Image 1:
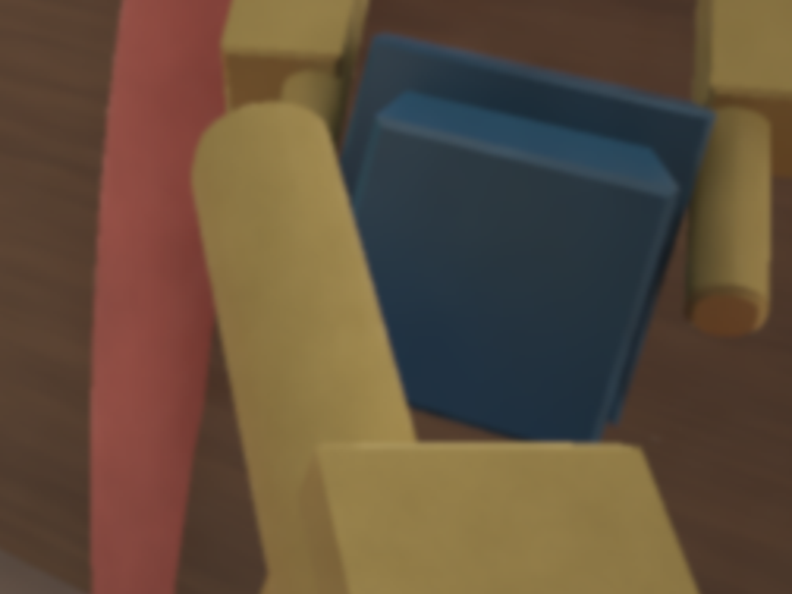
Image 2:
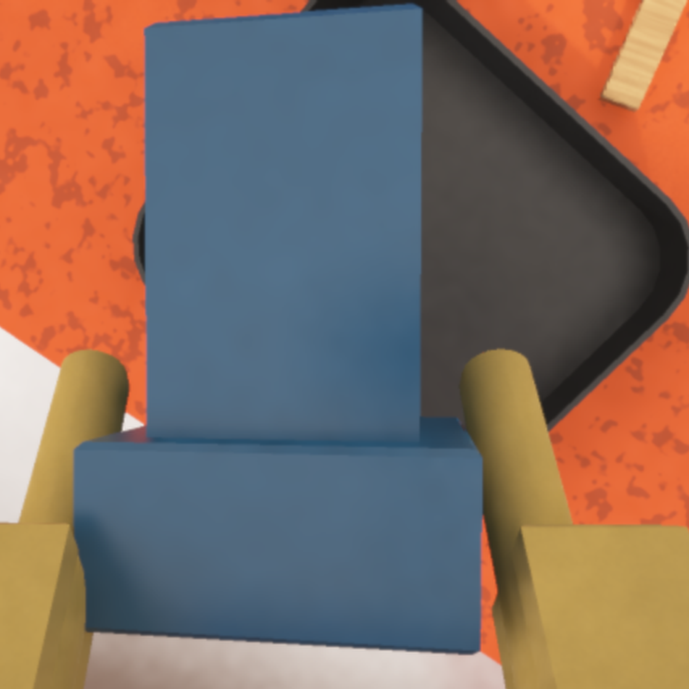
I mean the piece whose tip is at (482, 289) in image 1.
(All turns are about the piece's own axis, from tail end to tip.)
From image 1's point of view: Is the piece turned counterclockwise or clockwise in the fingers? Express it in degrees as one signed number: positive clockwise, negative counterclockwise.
8.7
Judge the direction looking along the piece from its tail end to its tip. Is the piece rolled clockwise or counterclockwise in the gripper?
counterclockwise
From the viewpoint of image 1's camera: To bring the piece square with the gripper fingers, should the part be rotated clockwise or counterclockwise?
counterclockwise
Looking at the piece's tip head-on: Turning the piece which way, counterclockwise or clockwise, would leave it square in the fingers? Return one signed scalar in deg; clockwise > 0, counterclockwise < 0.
-8.7
